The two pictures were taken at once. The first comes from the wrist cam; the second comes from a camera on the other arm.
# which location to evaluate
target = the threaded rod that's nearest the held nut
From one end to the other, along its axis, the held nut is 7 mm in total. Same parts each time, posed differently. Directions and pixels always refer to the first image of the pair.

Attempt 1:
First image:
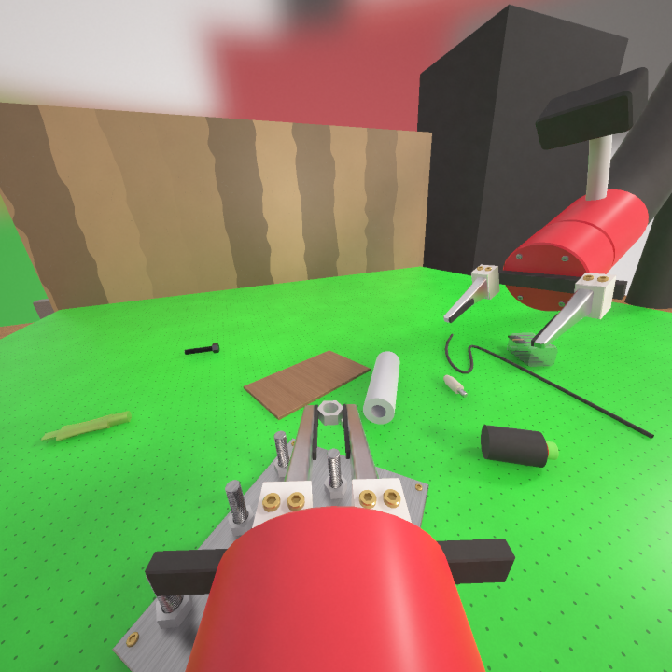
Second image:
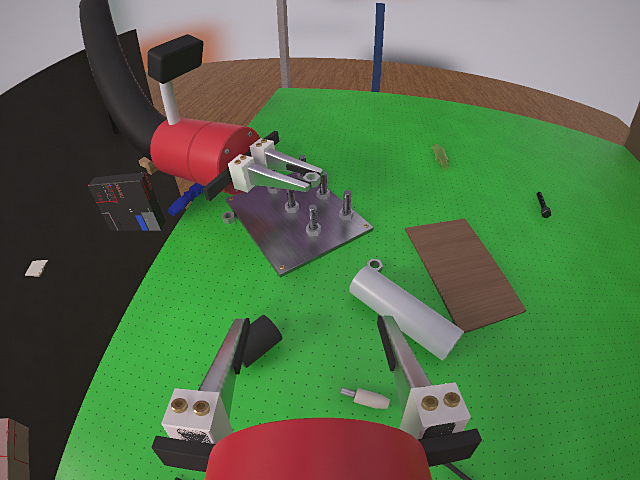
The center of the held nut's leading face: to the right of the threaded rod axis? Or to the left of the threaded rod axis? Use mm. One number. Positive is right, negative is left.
-0.2
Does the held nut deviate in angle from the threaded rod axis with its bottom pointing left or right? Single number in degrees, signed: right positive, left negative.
-2.4
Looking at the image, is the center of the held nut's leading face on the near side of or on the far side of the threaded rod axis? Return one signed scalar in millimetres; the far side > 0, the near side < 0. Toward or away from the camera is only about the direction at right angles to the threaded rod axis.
+0.1
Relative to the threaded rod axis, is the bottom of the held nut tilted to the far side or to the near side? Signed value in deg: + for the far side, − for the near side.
+1.4
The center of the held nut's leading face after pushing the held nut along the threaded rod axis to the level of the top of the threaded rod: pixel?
(333, 453)
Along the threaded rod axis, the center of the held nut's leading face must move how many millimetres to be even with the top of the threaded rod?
26.3 mm

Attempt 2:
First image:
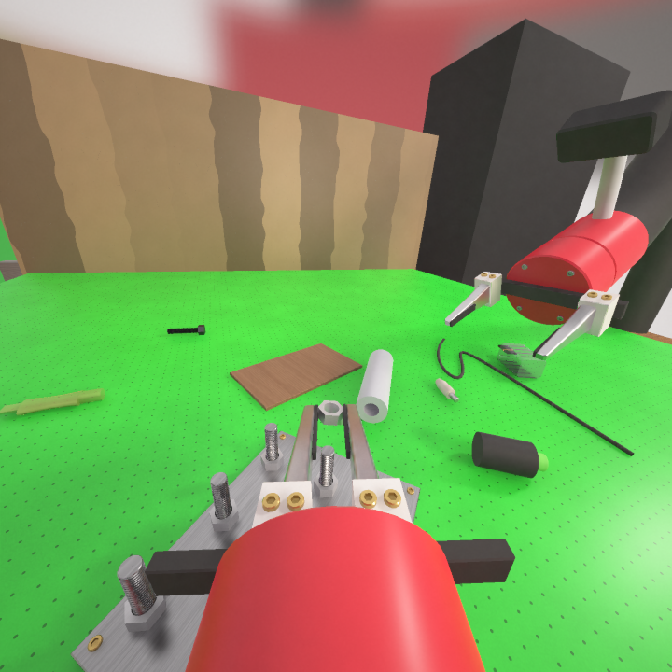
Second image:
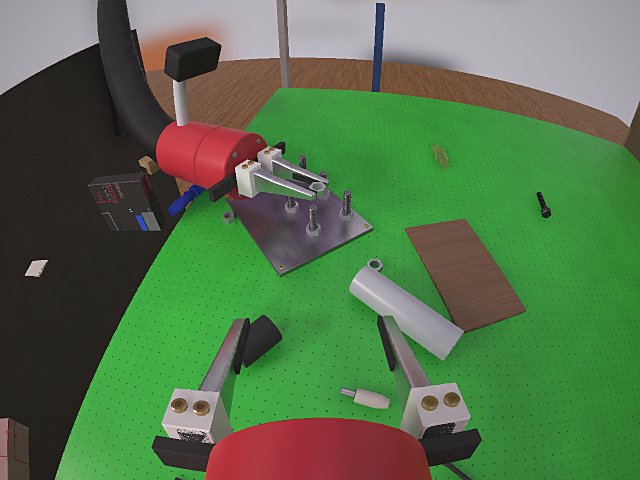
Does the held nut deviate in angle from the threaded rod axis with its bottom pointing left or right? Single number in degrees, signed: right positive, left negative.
-4.3
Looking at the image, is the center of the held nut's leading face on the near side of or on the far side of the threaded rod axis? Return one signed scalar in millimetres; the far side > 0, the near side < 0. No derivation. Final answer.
+5.9
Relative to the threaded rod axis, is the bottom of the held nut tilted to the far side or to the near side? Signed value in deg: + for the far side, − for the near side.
-0.3
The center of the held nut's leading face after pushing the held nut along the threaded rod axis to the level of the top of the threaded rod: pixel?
(328, 442)
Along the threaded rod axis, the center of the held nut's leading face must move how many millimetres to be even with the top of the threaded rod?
18.5 mm

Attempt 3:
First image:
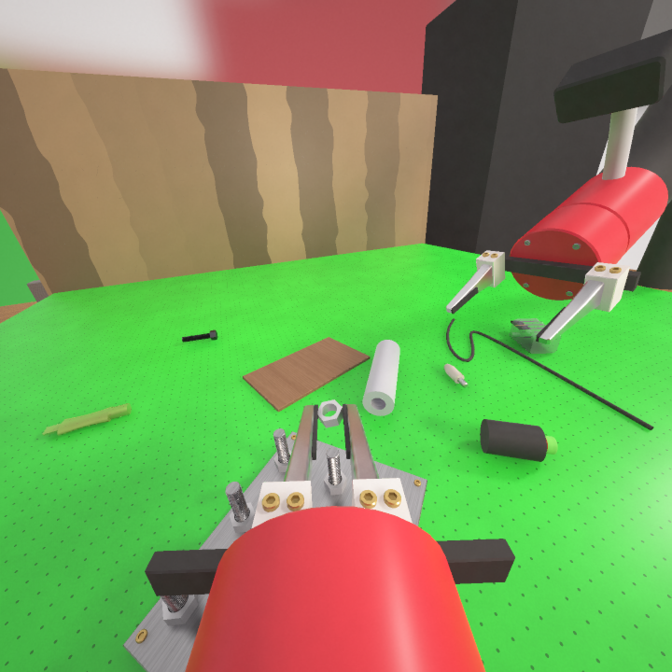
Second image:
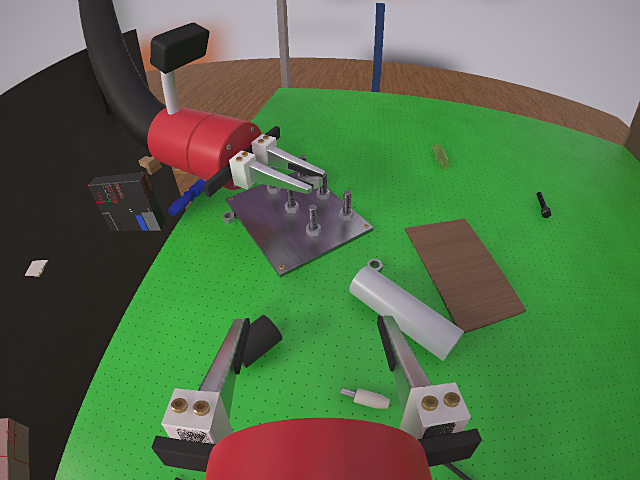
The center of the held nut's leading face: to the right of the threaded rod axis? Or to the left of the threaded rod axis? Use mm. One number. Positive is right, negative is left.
+1.2
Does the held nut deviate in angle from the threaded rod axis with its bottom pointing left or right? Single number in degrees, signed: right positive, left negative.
+9.5
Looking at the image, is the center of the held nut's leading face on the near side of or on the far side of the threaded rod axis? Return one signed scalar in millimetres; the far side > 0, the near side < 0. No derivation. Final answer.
+3.2
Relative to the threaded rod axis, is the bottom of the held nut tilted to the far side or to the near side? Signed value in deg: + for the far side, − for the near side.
+10.5
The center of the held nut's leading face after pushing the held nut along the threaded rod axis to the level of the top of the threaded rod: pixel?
(334, 448)
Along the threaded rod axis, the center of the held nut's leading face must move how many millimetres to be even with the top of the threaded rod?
25.1 mm

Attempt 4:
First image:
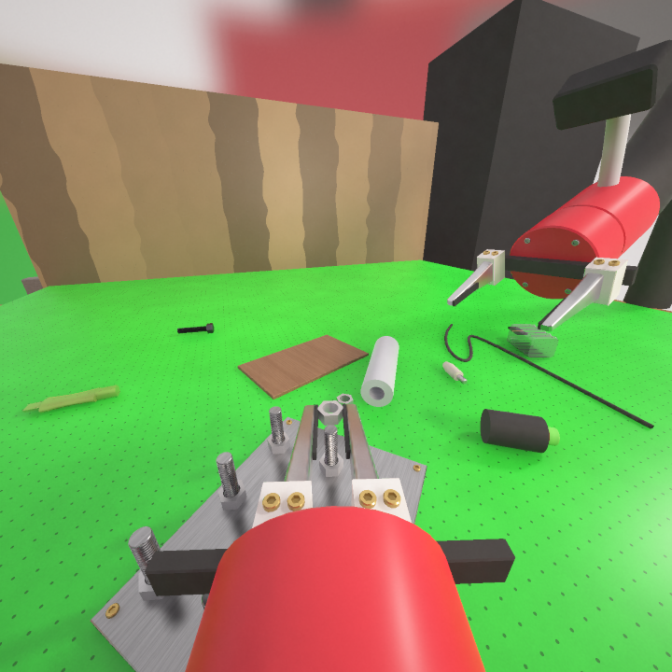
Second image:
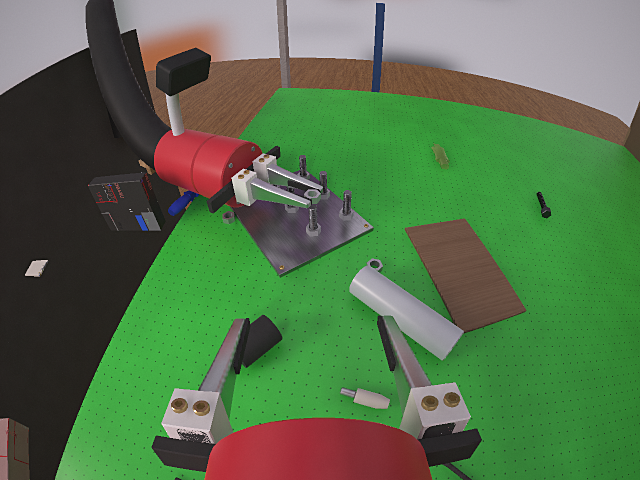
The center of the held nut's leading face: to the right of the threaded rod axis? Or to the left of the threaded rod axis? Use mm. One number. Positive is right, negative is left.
0.0
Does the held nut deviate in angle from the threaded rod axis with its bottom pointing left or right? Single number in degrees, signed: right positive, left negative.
0.0
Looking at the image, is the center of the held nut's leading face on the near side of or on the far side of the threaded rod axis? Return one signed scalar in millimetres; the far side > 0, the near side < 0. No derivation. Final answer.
0.0
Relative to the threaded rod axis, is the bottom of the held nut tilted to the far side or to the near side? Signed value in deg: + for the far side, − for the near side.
0.0
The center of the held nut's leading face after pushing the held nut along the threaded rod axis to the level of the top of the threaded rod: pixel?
(330, 429)
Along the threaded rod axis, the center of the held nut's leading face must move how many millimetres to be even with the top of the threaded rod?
8.3 mm
